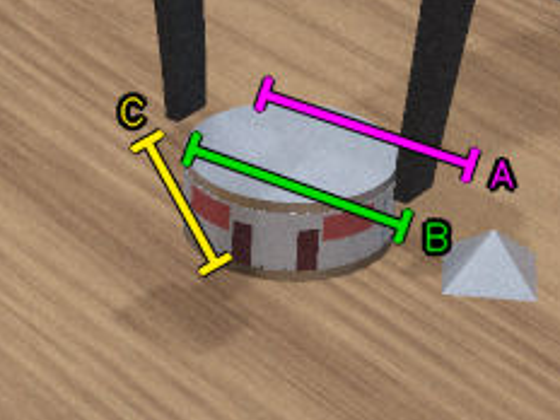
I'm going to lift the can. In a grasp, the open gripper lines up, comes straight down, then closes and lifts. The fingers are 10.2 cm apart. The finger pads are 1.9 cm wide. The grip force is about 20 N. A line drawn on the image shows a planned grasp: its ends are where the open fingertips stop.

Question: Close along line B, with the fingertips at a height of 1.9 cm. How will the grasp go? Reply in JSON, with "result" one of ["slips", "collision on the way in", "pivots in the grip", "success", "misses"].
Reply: {"result": "success"}
